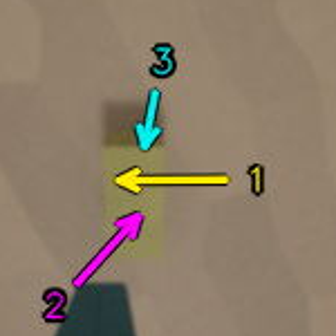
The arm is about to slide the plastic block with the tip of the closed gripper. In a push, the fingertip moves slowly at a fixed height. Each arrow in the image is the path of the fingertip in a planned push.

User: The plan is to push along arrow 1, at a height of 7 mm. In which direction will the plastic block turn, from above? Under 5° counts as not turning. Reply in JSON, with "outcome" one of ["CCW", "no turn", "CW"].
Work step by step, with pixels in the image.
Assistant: The push goes from [225, 179] to [119, 180].
In the image, it goes mostly left.
The center of mass is at [135, 196].
The push's line passes above the center of mass.
Pushing left, above the center of mass, turns it counterclockwise.
Answer: {"outcome": "CCW"}
